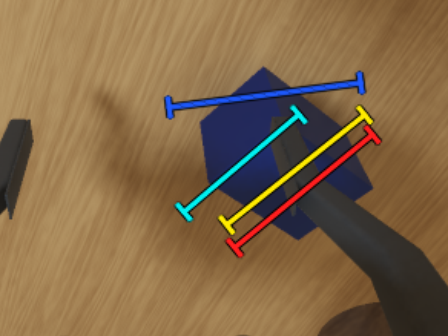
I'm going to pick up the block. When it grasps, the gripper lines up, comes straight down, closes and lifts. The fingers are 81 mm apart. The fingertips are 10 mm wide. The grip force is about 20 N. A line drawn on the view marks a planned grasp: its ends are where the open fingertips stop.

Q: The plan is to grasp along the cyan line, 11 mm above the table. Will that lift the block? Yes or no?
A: No
